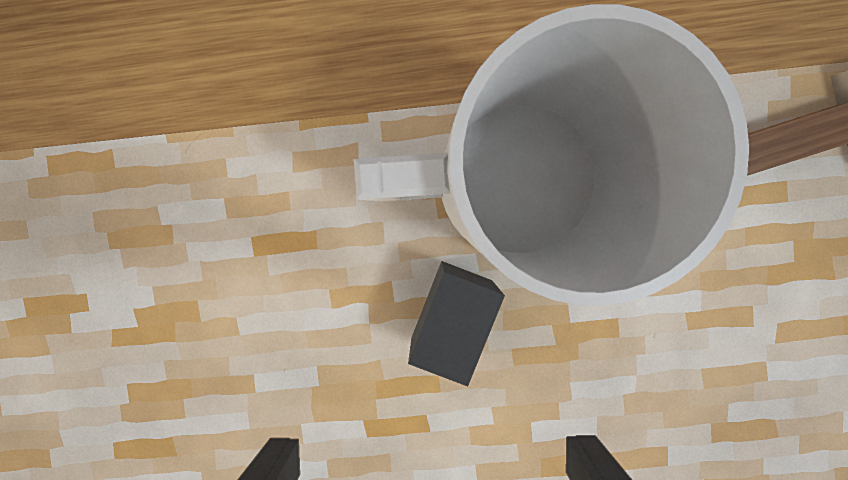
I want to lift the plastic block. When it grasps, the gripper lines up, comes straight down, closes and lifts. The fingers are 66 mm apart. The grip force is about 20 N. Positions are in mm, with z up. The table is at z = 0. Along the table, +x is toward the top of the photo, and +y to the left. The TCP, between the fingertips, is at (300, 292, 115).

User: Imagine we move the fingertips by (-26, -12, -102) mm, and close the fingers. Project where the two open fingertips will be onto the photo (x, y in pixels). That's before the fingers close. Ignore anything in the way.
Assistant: (387, 387) and (522, 386)

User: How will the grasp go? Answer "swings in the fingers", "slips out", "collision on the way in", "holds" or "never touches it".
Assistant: never touches it
